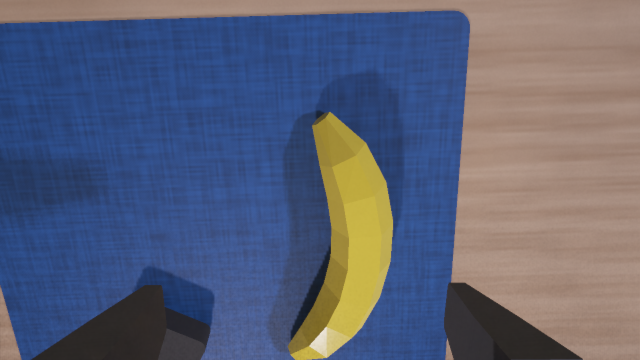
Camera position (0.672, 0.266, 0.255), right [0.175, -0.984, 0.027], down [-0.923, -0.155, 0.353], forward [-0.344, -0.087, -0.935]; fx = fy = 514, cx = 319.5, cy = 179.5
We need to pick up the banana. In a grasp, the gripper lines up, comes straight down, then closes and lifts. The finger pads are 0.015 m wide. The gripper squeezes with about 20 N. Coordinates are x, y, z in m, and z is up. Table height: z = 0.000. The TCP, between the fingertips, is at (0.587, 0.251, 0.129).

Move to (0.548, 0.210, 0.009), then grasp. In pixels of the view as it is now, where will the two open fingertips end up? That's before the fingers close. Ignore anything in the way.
(294, 247) and (444, 246)

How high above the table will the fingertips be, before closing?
0.009 m

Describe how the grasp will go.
It's held firmly, and lifts cleanly.

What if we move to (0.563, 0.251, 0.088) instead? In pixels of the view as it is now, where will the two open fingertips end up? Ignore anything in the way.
(187, 296) and (402, 294)

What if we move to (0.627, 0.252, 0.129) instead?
(174, 177) and (483, 176)

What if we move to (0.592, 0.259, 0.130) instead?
(137, 290) and (425, 288)

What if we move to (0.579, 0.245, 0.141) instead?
(174, 358) and (470, 354)

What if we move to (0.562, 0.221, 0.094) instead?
(266, 317) and (481, 315)

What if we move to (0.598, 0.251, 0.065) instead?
(208, 189) and (411, 188)
